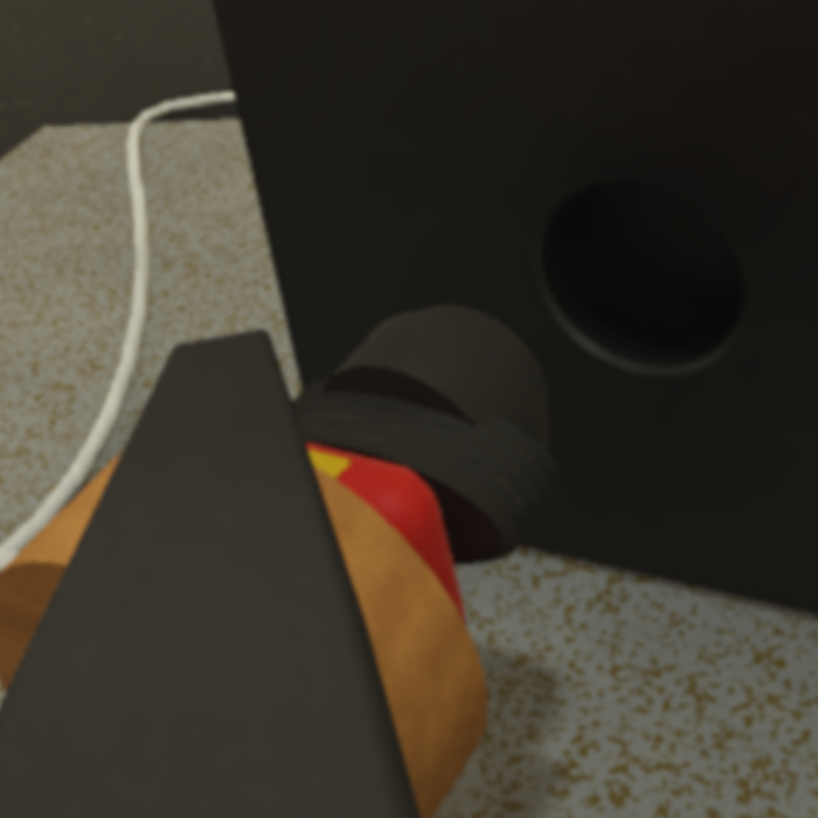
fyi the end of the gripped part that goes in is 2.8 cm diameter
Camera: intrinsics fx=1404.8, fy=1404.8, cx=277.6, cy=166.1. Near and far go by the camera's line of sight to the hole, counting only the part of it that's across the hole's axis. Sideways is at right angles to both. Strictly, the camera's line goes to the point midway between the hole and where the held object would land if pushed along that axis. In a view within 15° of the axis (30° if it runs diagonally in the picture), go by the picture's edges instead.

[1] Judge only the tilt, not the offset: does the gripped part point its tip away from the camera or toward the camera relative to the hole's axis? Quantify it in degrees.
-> Toward, 5°
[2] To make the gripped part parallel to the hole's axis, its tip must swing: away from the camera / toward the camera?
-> Away
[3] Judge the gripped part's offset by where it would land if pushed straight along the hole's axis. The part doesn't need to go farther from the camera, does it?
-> No, it doesn't.
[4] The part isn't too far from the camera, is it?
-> Yes, it is.
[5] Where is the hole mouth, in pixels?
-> (635, 280)
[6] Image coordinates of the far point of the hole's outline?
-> (584, 342)
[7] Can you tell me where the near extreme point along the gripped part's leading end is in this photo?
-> (507, 327)
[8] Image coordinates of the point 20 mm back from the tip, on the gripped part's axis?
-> (402, 461)
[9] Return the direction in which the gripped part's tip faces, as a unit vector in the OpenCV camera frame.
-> [0.56, -0.49, 0.67]
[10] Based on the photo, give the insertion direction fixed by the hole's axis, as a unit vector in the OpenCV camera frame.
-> [0.54, -0.42, 0.73]
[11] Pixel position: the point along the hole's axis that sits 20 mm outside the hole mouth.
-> (582, 351)
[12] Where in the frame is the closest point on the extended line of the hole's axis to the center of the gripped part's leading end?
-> (562, 377)
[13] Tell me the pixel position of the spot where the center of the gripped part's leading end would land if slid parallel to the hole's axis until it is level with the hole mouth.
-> (553, 277)
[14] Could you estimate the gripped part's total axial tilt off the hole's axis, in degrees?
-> 5°
